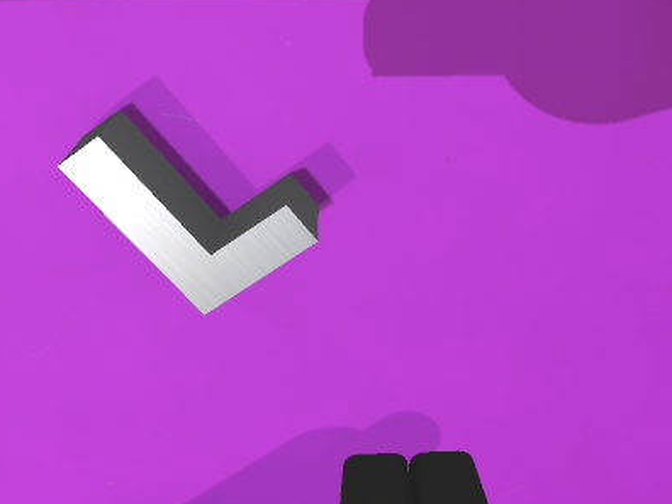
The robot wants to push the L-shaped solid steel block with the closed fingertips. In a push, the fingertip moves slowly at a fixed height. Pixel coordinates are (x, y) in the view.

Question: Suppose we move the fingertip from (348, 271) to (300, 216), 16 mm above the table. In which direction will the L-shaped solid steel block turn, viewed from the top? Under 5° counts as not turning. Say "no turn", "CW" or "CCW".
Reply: CCW
